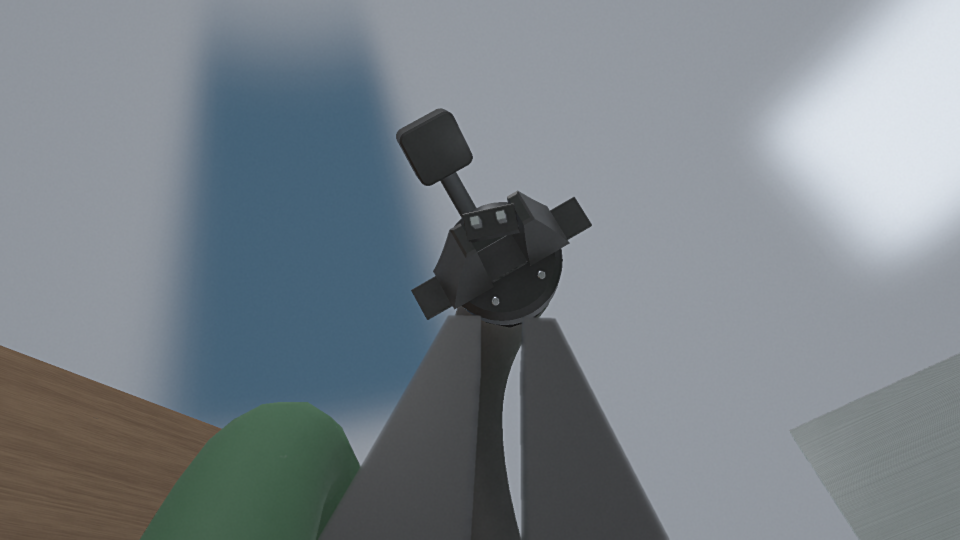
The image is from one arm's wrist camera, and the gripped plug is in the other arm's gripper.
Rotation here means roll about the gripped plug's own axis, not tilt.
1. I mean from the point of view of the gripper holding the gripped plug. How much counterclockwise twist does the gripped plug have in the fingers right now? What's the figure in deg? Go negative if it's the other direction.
19
